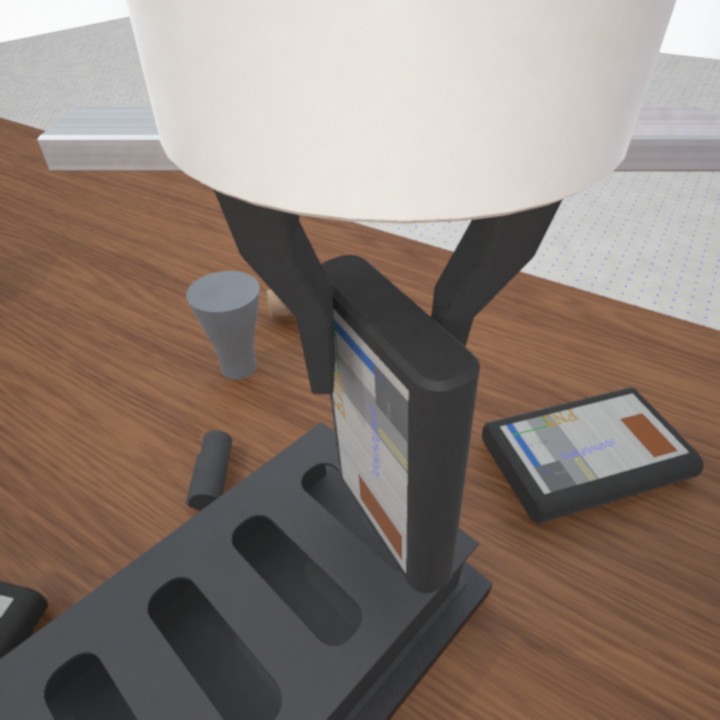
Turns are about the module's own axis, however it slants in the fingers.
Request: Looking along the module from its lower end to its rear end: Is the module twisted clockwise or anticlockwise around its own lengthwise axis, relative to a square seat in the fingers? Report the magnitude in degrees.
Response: clockwise, 29°
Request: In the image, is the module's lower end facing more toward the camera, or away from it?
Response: away
